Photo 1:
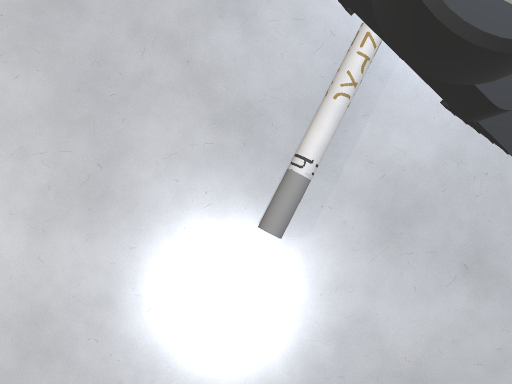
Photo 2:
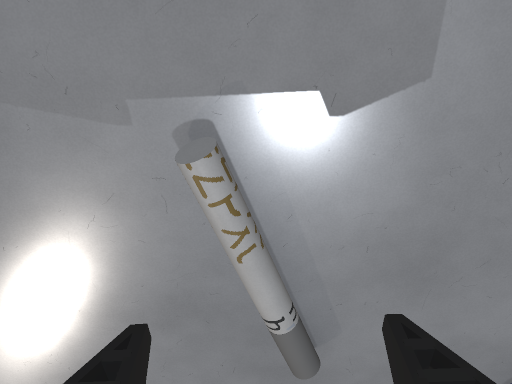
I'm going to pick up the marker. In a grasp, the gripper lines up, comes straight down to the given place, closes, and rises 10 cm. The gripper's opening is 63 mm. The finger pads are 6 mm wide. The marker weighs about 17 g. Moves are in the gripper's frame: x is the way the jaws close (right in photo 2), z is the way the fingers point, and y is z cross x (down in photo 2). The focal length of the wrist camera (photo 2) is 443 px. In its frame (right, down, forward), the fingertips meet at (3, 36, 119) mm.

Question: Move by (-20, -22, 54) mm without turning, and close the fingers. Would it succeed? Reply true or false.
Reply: false
